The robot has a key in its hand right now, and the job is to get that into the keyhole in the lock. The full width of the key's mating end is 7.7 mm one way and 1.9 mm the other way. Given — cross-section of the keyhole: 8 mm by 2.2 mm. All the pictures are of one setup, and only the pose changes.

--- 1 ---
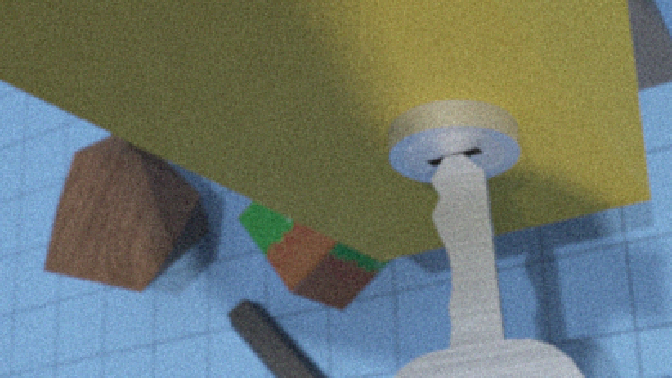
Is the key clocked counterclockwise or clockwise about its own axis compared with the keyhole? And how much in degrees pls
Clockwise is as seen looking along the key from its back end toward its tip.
Clockwise, 13.1°
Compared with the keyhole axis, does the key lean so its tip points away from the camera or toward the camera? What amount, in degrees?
Away, 1.2°
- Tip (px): (455, 158)
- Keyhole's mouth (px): (455, 156)
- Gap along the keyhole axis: 0 mm

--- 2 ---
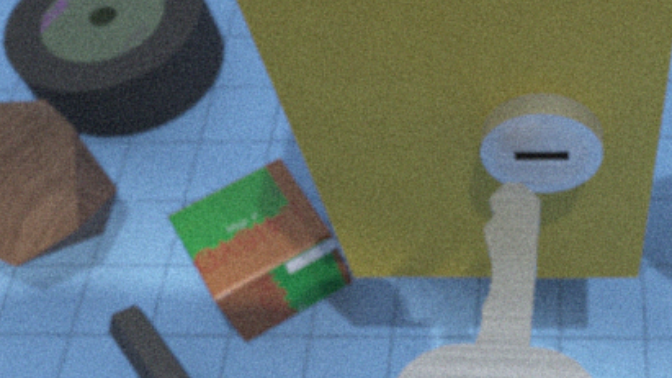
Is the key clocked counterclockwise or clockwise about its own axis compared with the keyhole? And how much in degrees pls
Counterclockwise, 0.3°
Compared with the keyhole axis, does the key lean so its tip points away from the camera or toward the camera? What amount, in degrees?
Toward, 0.4°
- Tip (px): (515, 186)
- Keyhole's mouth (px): (541, 155)
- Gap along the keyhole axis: 4 mm

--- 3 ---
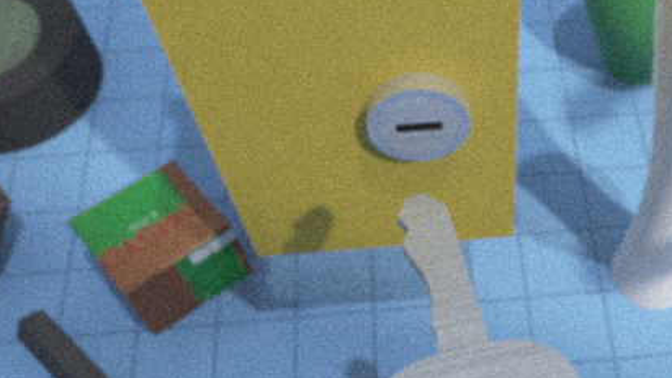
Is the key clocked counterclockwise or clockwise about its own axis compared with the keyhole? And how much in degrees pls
Clockwise, 1.2°
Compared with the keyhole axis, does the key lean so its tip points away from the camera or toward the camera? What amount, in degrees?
Away, 1.4°
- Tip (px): (416, 199)
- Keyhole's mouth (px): (419, 127)
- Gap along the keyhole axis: 23 mm

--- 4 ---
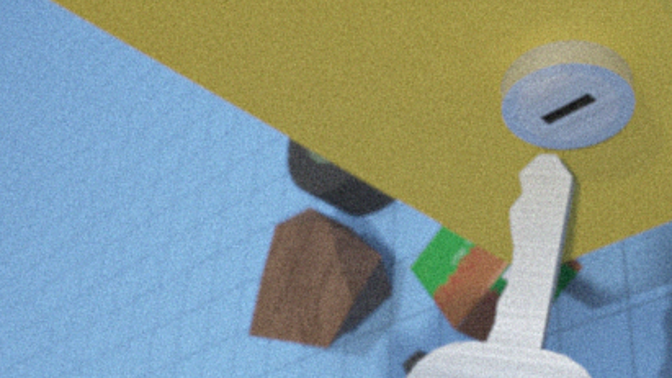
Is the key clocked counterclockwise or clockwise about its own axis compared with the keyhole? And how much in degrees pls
Clockwise, 22.8°
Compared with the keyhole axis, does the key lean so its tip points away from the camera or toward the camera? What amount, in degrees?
Toward, 9.8°
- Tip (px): (549, 158)
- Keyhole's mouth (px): (568, 109)
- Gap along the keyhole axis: 6 mm

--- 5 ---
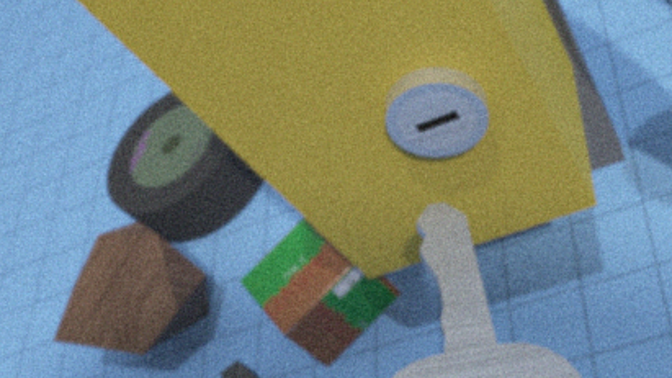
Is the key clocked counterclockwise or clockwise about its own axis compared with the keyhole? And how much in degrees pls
Clockwise, 24.1°
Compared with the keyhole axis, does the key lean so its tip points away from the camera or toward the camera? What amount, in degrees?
Away, 3.2°
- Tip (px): (436, 208)
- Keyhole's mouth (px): (437, 121)
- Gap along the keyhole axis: 25 mm
